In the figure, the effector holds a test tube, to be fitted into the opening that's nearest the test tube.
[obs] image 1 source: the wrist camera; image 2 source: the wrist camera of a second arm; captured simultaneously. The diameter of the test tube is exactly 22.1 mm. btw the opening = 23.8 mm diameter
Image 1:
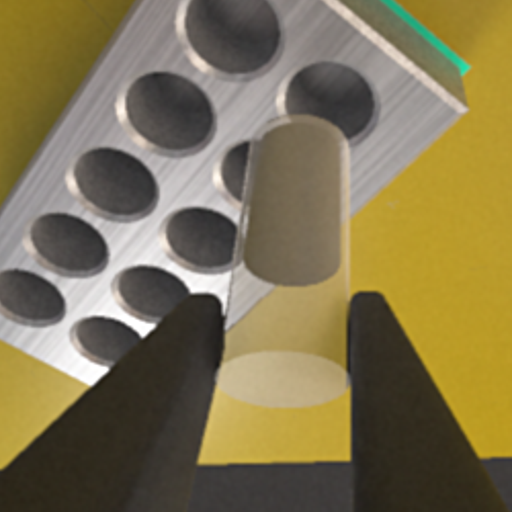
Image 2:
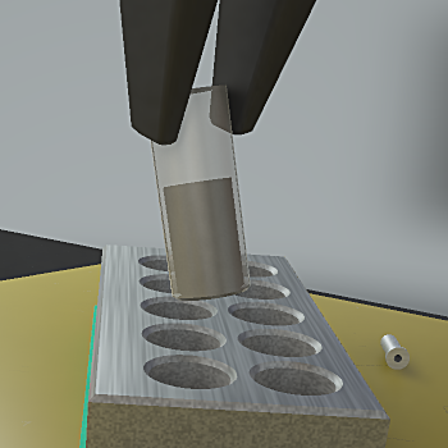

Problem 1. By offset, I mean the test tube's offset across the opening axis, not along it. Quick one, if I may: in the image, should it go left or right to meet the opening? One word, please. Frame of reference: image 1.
right
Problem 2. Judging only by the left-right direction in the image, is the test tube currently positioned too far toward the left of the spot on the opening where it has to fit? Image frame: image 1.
Yes
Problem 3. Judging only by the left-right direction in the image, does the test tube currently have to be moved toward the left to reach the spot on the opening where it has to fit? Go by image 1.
No
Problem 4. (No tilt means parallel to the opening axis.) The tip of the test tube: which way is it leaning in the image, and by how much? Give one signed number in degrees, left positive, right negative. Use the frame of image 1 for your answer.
7.1°
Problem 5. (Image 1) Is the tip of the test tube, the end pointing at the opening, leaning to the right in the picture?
No
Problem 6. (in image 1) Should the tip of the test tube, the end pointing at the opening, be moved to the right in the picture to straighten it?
Yes
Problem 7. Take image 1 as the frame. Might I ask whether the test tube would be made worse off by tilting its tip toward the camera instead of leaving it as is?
Yes
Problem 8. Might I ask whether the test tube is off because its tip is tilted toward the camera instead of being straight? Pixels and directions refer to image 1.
Yes
